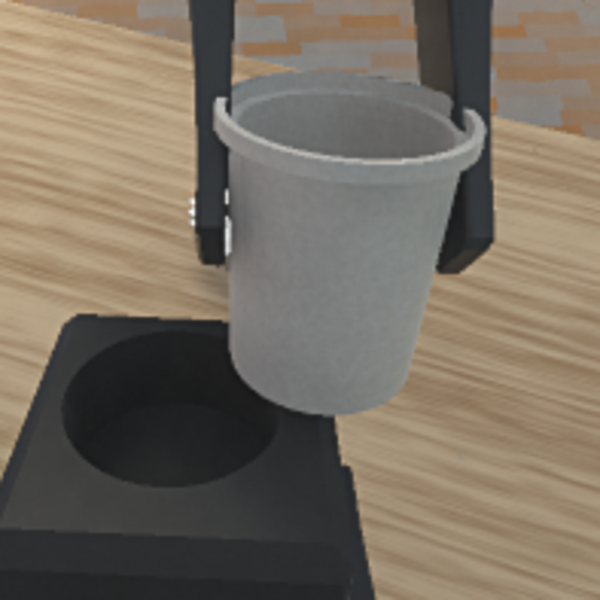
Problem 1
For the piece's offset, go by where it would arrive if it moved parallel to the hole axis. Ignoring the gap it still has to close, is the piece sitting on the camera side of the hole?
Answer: No
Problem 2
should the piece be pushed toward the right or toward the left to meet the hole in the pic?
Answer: toward the left
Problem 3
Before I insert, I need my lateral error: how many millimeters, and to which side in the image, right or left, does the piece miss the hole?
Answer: 17.2 mm, right
